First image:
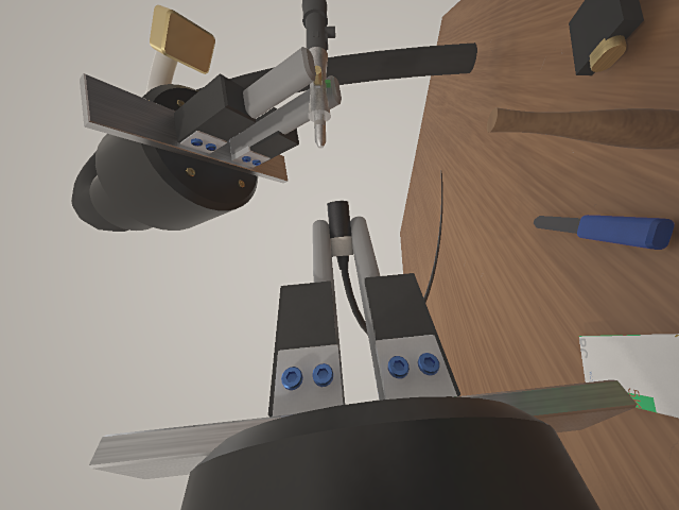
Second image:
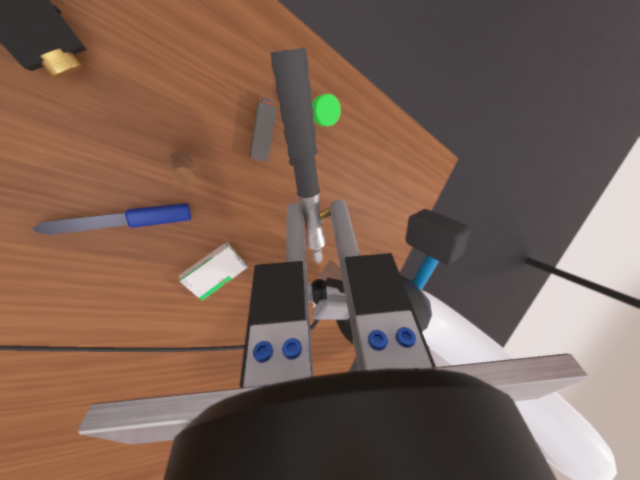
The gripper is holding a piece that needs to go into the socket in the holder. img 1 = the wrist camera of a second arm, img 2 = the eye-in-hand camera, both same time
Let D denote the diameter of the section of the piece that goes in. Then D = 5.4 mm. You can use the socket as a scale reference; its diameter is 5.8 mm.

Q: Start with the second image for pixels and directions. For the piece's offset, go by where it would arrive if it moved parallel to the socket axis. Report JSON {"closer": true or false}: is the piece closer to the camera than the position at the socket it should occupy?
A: {"closer": true}
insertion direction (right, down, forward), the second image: [0.04, 0.77, 0.63]
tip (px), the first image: (320, 147)
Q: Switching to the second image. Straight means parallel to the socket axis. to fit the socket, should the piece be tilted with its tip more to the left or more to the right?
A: left
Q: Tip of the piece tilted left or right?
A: Right
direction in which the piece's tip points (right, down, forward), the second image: [0.10, 0.78, 0.62]
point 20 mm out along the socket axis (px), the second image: (317, 263)
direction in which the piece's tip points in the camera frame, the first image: [0.05, 1.00, -0.07]
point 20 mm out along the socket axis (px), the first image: (333, 159)
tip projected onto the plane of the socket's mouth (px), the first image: (326, 205)
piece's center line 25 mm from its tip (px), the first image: (318, 95)
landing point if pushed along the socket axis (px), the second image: (320, 292)
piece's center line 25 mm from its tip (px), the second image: (313, 226)
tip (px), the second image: (318, 261)
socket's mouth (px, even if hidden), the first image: (337, 203)
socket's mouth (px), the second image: (319, 284)
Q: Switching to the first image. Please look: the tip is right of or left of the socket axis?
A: left
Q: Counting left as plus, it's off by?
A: 5.3 mm
